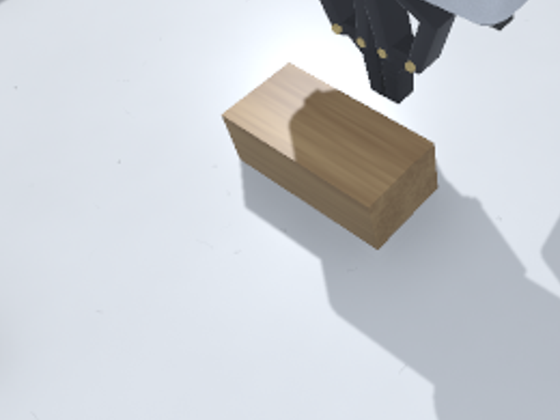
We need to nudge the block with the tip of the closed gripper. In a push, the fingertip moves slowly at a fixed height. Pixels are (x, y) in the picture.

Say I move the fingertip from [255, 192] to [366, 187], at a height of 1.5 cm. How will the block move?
It slides, and turns counterclockwise by about 20° (seen from above).

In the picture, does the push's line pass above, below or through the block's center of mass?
Below it

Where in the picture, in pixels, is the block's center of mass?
[331, 151]

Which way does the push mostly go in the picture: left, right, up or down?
right
